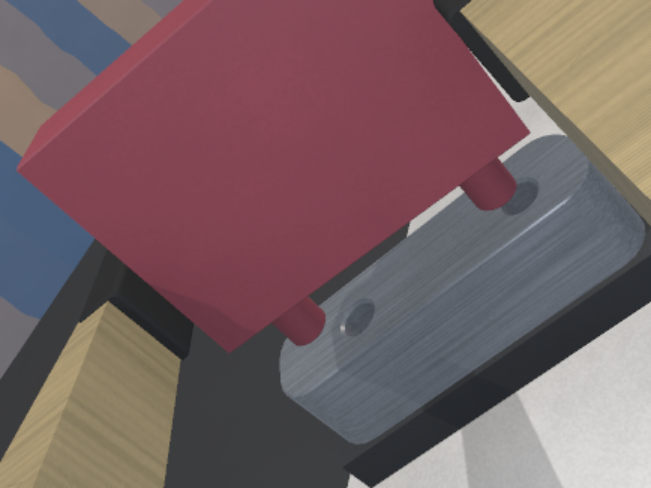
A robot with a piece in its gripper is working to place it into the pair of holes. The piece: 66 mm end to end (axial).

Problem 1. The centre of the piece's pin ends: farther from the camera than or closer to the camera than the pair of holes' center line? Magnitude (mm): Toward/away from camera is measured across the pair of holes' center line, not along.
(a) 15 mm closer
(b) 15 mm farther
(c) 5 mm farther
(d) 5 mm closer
a

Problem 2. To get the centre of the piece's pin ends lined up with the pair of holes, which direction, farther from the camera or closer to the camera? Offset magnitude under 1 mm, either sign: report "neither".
Farther

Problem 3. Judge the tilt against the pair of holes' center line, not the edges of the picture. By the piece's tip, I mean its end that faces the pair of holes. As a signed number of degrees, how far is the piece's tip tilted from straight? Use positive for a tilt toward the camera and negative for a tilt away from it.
-2°

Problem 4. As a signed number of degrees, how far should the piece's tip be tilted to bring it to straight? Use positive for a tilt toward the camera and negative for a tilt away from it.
+2°

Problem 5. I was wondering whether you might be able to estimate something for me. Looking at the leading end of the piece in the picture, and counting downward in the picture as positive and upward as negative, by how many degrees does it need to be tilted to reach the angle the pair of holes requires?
-4°

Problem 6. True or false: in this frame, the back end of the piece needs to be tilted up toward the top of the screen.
False

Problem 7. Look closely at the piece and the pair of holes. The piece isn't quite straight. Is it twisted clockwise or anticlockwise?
anticlockwise

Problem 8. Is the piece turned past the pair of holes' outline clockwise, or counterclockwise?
counterclockwise

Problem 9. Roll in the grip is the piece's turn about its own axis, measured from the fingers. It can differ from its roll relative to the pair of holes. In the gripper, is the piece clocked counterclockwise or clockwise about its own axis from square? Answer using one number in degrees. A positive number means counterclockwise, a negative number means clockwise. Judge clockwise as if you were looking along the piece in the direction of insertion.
3

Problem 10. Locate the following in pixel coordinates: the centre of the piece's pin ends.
(400, 264)

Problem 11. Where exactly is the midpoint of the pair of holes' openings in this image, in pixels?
(434, 259)

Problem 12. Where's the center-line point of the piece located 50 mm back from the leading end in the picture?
(235, 87)

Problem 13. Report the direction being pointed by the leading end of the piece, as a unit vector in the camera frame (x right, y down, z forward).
[0.64, 0.68, 0.36]

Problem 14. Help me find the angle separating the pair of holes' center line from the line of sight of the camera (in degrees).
54 degrees

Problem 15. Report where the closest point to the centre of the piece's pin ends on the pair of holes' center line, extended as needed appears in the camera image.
(390, 218)

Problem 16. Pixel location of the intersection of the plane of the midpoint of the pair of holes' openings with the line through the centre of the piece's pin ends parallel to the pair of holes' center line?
(448, 307)

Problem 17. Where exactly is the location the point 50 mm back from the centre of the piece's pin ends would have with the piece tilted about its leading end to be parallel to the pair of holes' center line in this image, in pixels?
(220, 100)

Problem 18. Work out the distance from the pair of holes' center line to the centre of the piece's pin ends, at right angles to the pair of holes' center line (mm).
16 mm
